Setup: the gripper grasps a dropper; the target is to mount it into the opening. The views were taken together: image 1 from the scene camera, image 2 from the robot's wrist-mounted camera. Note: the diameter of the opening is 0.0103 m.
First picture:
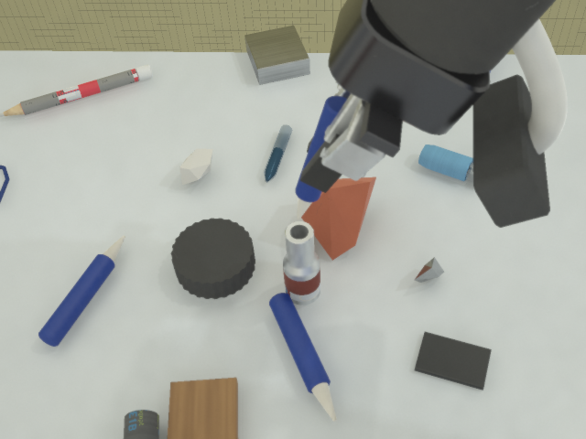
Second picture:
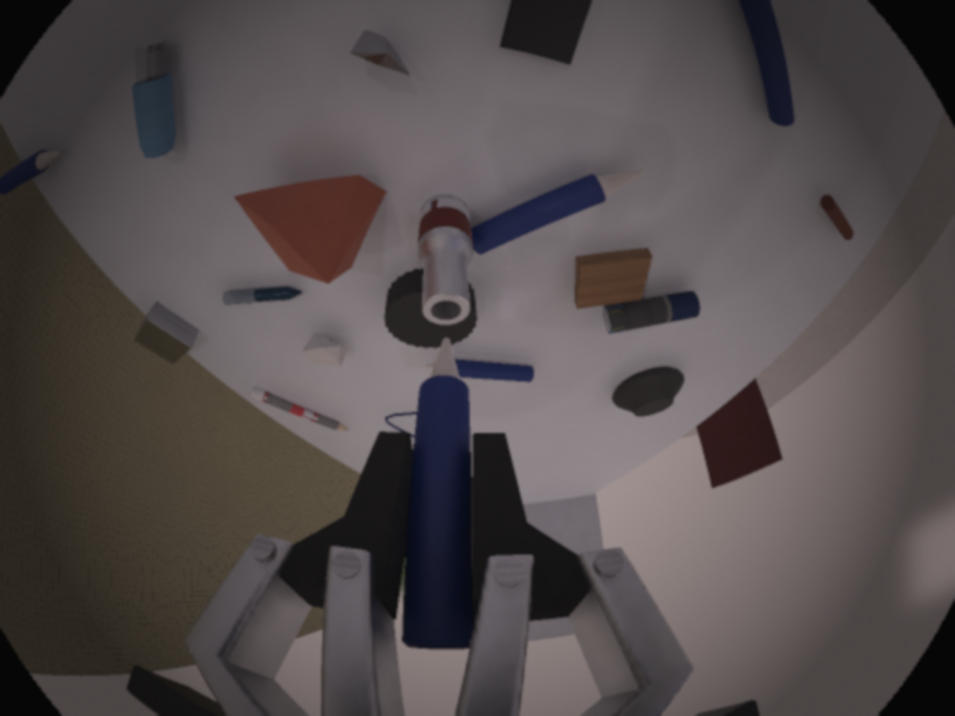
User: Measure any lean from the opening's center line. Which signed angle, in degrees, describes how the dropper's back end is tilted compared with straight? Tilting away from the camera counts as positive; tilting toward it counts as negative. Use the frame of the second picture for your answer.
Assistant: -15°
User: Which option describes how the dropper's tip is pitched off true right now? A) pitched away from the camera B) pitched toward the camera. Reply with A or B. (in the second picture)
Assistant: A
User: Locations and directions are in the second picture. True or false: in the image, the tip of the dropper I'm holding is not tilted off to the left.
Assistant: True
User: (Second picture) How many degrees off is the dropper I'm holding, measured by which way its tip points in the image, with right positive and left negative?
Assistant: 3°
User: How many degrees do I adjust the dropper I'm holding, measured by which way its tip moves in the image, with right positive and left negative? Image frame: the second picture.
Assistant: -3°
